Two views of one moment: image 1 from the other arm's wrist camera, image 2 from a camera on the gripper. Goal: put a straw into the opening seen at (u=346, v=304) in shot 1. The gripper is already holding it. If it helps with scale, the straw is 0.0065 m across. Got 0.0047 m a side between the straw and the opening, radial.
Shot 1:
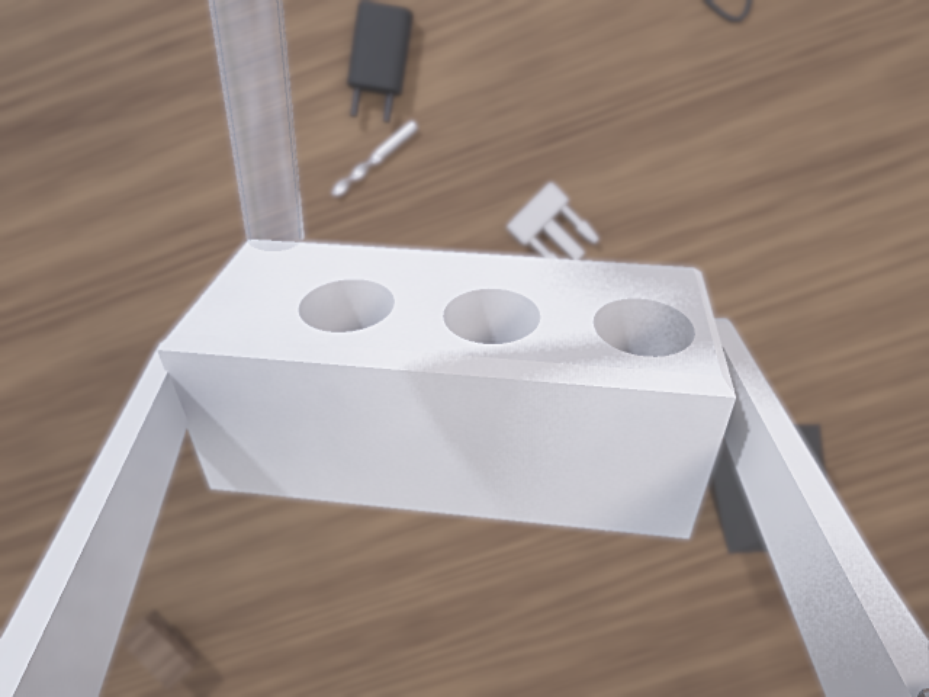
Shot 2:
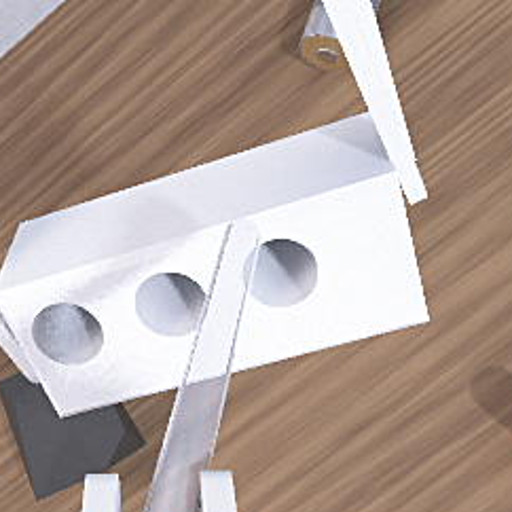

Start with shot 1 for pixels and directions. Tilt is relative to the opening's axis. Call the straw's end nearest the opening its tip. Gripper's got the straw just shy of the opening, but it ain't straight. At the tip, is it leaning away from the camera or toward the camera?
Away
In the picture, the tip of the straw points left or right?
left
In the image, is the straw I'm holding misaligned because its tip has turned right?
No
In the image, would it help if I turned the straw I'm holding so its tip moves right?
Yes
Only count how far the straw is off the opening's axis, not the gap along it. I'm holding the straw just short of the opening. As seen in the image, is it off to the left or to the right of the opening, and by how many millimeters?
To the left, 8 mm
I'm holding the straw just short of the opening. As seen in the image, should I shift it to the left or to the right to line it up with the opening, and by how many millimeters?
To the right, 8 mm
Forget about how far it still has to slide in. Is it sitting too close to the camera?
Yes
